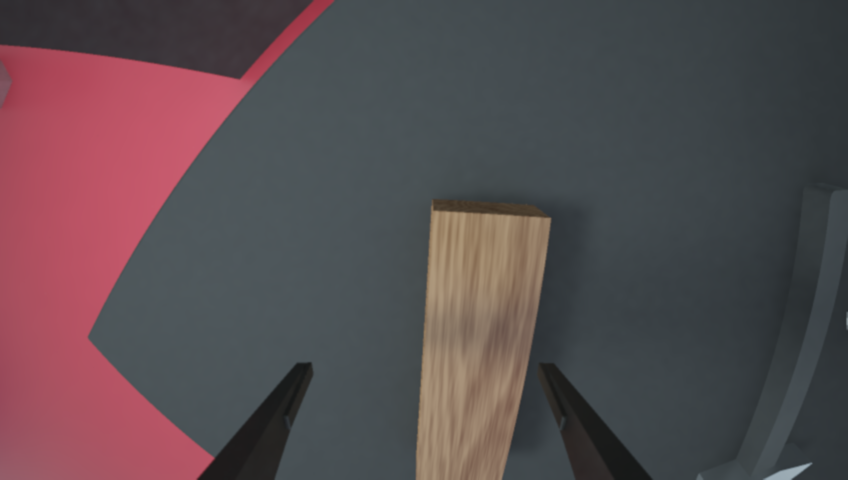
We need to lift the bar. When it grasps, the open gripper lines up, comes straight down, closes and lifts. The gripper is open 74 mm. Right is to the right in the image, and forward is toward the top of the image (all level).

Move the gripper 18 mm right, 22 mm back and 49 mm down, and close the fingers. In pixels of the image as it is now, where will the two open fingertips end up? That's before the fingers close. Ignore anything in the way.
[384, 352] and [545, 349]

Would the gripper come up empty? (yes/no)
no
